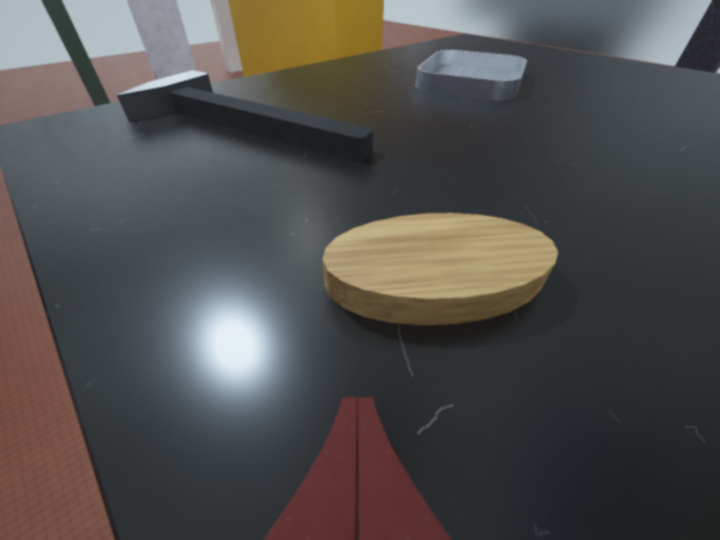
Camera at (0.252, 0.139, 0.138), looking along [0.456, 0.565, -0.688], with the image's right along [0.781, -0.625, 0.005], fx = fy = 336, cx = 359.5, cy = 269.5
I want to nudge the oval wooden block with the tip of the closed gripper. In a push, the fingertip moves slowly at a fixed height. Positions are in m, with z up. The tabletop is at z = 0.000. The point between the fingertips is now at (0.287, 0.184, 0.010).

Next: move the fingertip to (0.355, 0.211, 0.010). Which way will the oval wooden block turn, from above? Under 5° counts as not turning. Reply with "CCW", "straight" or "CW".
straight

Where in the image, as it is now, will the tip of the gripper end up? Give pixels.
(425, 288)
